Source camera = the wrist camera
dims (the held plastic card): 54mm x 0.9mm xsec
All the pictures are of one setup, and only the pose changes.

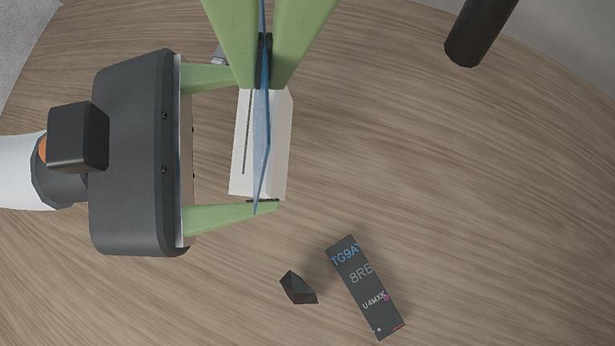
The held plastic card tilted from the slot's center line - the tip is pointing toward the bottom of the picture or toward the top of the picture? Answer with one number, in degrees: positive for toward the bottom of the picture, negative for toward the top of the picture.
11.4

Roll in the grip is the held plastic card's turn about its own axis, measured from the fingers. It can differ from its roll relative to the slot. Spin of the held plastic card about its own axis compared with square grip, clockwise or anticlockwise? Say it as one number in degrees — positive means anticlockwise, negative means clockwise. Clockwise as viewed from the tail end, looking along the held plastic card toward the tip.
0.0

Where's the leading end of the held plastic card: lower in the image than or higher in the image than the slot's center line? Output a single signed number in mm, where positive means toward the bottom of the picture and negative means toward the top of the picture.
23
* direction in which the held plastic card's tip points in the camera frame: [-0.01, 0.17, 0.98]
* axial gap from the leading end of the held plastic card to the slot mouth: 7 mm

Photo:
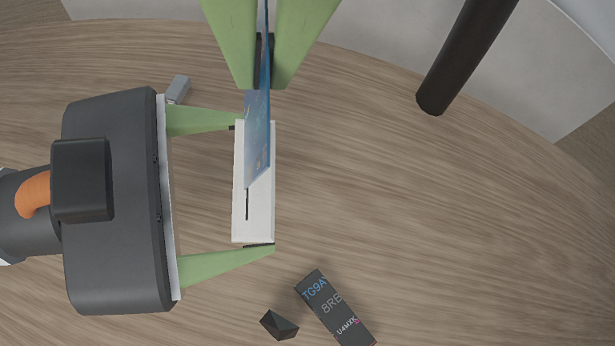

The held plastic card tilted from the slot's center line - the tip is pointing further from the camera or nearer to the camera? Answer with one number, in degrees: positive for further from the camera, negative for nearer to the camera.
6.8

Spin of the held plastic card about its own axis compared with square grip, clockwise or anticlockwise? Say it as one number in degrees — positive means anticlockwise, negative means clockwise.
-0.3

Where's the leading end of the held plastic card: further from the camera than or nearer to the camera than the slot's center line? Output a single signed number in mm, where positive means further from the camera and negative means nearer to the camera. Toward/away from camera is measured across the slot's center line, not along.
14
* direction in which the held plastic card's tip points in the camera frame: [-0.07, -0.02, 1.00]

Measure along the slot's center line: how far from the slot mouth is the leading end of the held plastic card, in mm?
Can't tell exactly from nearly end-on: about 6 to 24 mm. A side view would settle it.

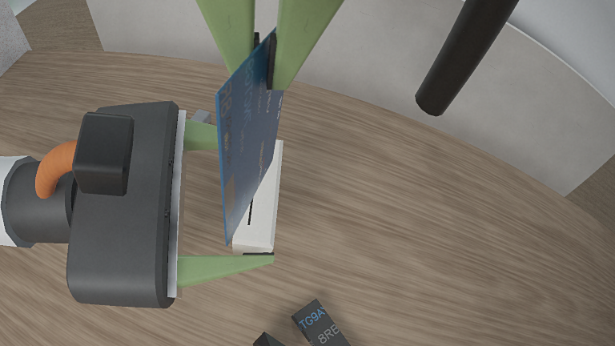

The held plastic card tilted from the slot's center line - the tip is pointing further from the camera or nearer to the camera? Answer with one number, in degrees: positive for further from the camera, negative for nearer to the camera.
-9.9

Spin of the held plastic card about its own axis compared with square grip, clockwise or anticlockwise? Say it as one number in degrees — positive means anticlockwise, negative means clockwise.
-24.8

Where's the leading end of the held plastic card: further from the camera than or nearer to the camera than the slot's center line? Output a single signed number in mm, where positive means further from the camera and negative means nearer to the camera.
-23
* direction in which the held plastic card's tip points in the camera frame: [-0.03, 0.46, 0.89]
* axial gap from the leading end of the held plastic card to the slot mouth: 29 mm

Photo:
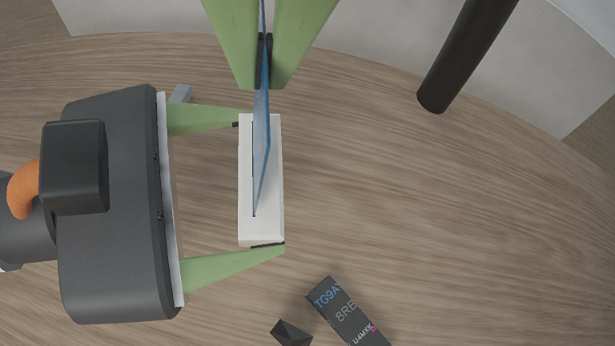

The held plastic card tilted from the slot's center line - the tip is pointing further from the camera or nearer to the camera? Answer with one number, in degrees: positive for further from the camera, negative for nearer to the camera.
0.0

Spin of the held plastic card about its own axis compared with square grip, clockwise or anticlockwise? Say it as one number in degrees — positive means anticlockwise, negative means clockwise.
0.0

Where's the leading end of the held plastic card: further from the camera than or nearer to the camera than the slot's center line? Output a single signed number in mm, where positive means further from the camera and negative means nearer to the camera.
0
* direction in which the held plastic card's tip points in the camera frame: [0.00, 0.17, 0.98]
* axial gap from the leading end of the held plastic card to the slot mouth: 4 mm

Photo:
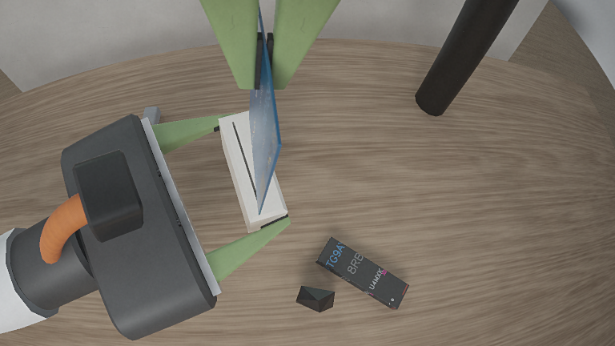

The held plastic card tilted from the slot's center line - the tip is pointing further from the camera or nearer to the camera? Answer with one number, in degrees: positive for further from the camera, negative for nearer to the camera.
0.0

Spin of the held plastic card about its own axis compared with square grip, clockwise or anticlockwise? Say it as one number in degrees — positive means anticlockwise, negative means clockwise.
4.8

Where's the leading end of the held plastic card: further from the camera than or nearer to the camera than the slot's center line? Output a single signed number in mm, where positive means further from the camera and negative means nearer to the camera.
-13
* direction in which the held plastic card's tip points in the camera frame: [-0.01, 0.17, 0.98]
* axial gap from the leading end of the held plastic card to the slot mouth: 28 mm

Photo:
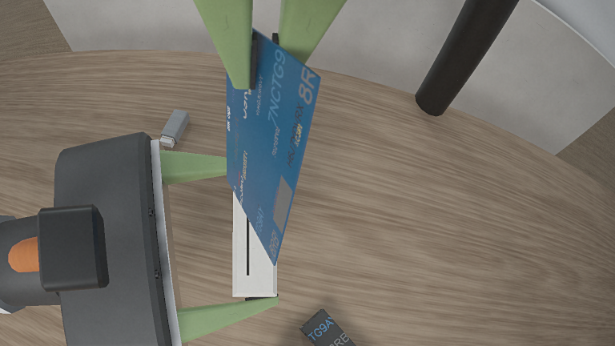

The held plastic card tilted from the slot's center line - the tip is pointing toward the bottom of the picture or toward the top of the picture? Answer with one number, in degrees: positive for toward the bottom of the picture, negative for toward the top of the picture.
26.2

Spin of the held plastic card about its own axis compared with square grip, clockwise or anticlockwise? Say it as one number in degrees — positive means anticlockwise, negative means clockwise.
23.6

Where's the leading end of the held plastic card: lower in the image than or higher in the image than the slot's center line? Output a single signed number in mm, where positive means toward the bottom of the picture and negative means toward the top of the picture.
0
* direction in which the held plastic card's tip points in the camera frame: [-0.04, 0.59, 0.81]

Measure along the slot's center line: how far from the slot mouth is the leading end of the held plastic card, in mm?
Can't tell exactly from nearly end-on: about 13 to 30 mm. A side view would settle it.

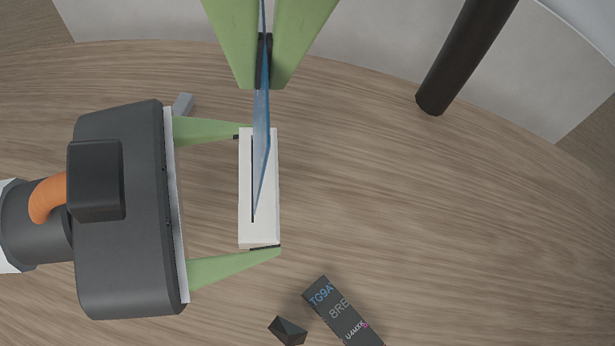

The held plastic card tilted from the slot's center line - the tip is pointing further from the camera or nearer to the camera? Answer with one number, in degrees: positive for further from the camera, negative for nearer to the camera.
0.0

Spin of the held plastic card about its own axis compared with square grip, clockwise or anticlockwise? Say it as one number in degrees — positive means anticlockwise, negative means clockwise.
0.0

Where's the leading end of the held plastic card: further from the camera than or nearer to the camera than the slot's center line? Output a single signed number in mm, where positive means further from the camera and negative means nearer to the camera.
0
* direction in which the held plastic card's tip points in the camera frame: [-0.01, 0.17, 0.98]
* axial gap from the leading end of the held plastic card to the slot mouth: 23 mm

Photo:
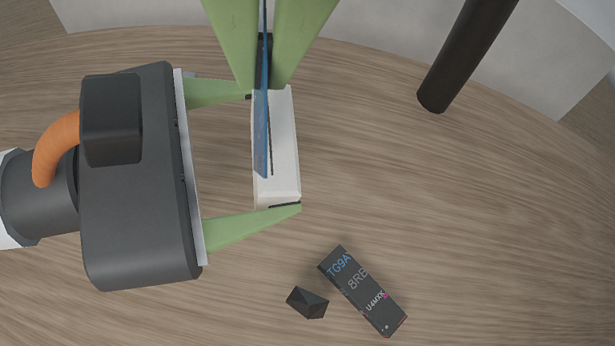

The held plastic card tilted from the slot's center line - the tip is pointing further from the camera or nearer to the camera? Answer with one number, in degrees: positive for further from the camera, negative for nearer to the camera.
20.2

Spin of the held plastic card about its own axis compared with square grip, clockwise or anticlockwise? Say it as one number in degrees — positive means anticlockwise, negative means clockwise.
0.0
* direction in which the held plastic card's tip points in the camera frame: [0.00, -0.18, 0.98]
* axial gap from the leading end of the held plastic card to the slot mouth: 12 mm
